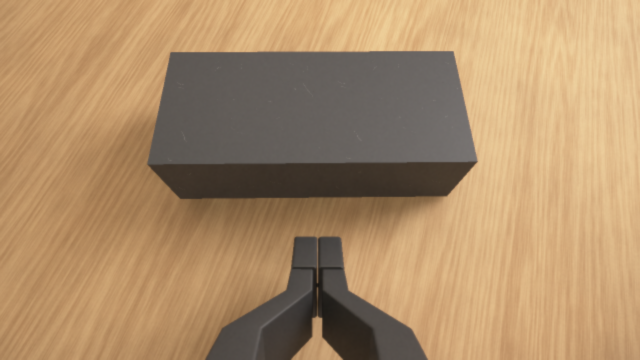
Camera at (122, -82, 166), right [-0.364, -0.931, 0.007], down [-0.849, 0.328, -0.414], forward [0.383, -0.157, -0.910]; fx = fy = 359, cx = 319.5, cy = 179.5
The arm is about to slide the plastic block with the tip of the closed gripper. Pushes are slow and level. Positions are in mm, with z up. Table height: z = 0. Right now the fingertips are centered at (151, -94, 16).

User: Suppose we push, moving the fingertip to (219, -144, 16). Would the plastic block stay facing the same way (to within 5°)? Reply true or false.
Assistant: false
